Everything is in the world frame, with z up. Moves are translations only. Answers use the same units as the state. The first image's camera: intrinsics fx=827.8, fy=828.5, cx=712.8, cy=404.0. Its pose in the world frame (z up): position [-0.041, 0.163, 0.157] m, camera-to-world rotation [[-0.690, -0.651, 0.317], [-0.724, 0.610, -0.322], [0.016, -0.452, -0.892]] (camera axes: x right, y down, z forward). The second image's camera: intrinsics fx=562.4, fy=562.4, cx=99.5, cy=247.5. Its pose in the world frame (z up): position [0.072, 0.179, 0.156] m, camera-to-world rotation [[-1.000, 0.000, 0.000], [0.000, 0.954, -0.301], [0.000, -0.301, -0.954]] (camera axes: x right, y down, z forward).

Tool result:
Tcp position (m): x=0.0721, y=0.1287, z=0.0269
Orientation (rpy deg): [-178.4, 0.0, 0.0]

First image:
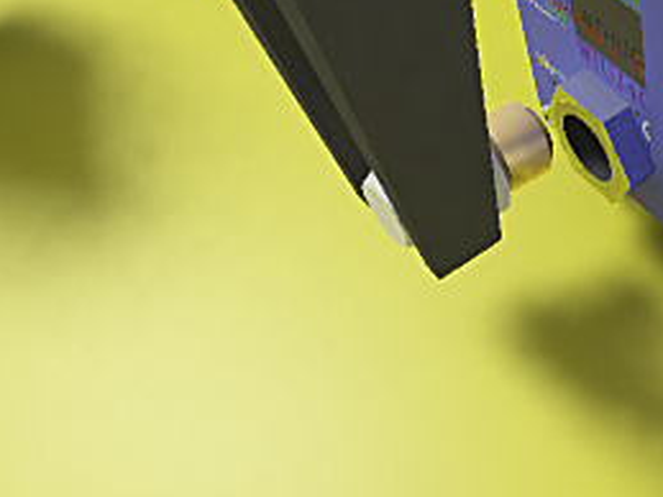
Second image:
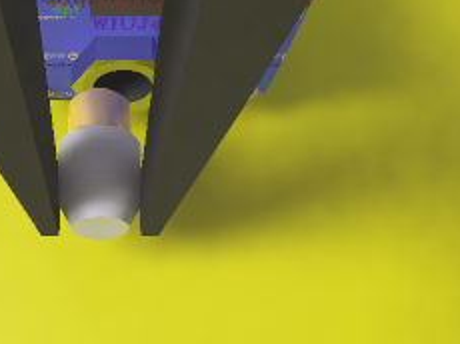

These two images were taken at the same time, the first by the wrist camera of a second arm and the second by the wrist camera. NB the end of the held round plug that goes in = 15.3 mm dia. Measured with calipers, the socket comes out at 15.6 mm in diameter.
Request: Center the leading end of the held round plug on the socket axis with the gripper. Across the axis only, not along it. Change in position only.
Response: x=-0.0061, y=0.0000, z=-0.0050

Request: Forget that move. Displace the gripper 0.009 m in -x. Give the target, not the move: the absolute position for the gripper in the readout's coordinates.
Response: x=0.0631, y=0.1287, z=0.0269
